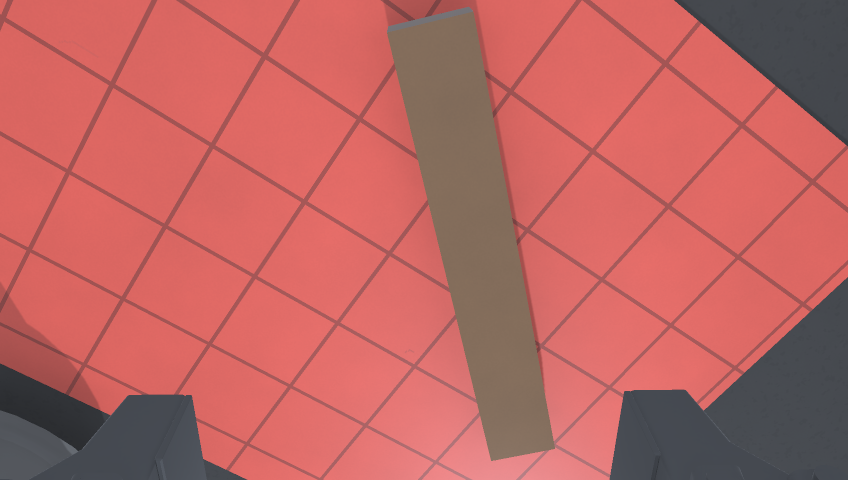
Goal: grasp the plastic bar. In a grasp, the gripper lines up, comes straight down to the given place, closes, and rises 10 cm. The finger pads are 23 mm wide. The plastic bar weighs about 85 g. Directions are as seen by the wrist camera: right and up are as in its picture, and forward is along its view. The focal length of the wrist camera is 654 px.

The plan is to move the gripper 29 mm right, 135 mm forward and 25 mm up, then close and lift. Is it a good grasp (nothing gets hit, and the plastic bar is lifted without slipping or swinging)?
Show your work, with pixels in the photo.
Open fingertips: (397, 270) and (587, 269)
Their height above the table: 20 mm
Way in: clear.
Between the pads: nothing. They close 3 mm short of it.
Answer: No.

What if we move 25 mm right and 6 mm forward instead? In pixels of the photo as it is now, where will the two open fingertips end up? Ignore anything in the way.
(346, 436) and (737, 432)

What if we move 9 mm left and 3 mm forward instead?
(156, 441) and (558, 436)

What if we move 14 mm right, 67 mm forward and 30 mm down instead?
(332, 479) and (593, 476)

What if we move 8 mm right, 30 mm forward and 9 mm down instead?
(283, 445) and (610, 441)
